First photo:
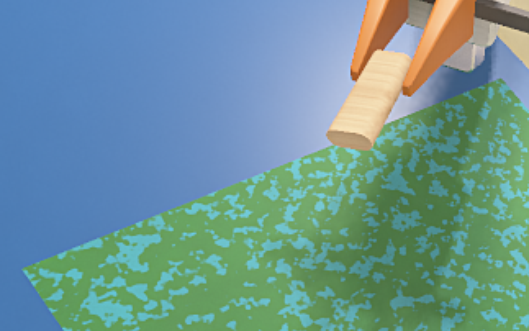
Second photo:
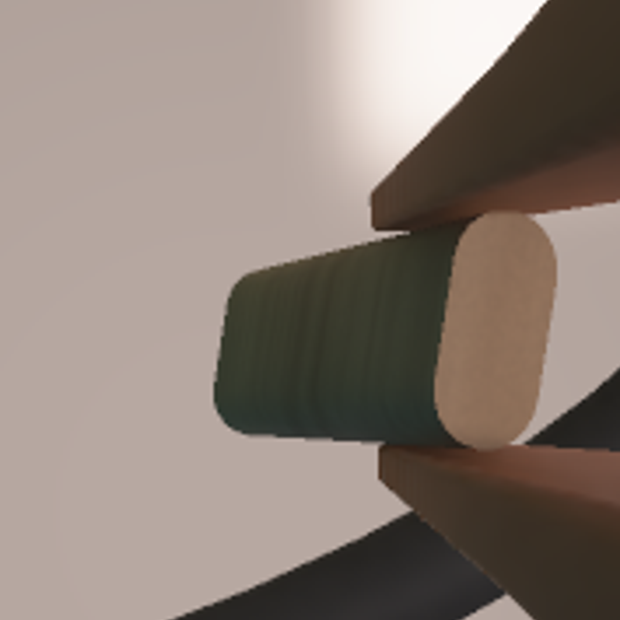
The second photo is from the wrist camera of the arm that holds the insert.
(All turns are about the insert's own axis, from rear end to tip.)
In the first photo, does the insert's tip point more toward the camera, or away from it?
Toward
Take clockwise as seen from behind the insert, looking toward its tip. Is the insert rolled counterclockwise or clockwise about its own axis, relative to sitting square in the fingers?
Clockwise
